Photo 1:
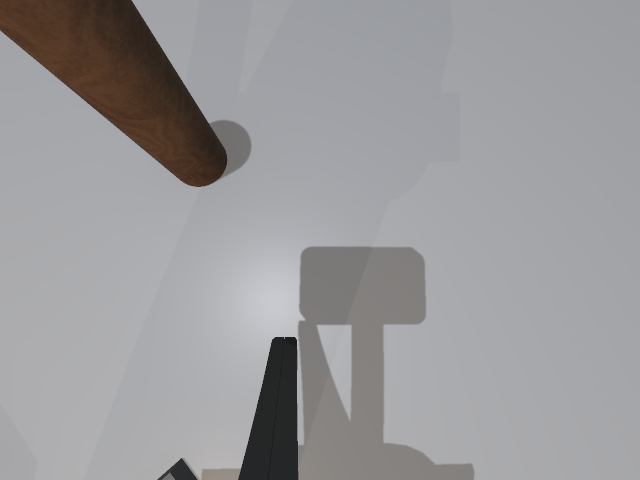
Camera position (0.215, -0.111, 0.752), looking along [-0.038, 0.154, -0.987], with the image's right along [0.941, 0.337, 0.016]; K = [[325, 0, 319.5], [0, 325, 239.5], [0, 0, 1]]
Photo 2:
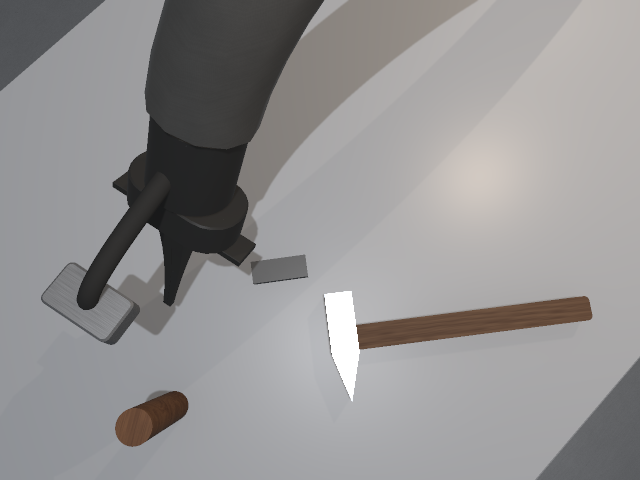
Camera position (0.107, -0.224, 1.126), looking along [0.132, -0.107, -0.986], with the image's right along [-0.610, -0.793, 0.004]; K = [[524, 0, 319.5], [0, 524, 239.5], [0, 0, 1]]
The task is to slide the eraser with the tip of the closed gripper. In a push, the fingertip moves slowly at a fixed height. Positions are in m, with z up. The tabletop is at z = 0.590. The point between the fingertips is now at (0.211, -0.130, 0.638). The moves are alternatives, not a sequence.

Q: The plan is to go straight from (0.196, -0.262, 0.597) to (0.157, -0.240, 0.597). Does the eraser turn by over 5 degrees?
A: Yes

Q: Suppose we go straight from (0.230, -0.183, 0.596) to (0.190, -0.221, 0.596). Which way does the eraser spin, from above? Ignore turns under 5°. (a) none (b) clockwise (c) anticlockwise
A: a

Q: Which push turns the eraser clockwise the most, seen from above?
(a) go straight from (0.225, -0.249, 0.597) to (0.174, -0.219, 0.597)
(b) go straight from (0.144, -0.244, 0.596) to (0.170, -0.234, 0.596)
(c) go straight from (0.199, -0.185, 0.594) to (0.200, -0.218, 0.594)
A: (c)

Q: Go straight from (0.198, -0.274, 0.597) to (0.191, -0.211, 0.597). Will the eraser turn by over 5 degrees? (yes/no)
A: yes

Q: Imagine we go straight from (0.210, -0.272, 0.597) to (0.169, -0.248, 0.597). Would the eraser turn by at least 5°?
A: Yes

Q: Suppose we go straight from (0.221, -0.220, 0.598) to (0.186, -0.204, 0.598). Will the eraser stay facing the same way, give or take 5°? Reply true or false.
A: false

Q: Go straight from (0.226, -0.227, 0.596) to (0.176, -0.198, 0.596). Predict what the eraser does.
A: It slides, and turns counterclockwise by about 45° (seen from above).

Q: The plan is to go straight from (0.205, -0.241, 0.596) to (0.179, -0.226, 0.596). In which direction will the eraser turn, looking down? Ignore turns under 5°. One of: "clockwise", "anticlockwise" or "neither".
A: anticlockwise

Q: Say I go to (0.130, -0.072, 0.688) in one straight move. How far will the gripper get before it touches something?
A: About 0.094 m
